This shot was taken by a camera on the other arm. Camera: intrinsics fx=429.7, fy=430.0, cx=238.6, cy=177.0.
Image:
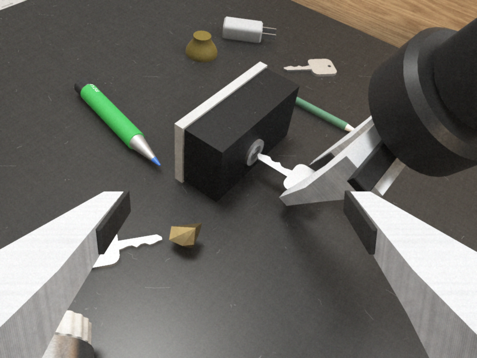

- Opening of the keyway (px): (255, 153)
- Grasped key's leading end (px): (258, 154)
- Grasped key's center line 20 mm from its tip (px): (279, 167)
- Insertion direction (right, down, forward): [-0.80, -0.50, 0.33]
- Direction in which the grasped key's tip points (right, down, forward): [-0.81, -0.52, 0.27]
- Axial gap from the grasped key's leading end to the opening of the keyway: 1.4 mm
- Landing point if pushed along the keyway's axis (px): (256, 153)
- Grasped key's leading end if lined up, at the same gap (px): (257, 154)

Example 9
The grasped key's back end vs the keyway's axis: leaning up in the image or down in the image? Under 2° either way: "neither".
neither

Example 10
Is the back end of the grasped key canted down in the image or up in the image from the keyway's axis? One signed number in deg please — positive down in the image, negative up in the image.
1

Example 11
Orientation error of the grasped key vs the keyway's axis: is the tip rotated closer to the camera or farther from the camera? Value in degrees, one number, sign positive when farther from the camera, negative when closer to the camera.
-3

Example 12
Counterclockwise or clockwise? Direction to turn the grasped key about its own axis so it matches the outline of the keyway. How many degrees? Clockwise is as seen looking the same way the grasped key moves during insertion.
Hard to tell from this view: somewhere between 50° clockwise and 1° clockwise. A closer look or another angle would help.

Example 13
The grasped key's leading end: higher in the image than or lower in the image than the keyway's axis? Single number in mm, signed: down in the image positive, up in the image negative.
0.0

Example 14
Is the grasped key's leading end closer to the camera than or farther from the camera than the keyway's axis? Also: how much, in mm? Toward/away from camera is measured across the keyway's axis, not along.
Hard to tell from this view: probably between 1.0 mm farther and 12.0 mm farther. I'd look again from closer, or from another side.
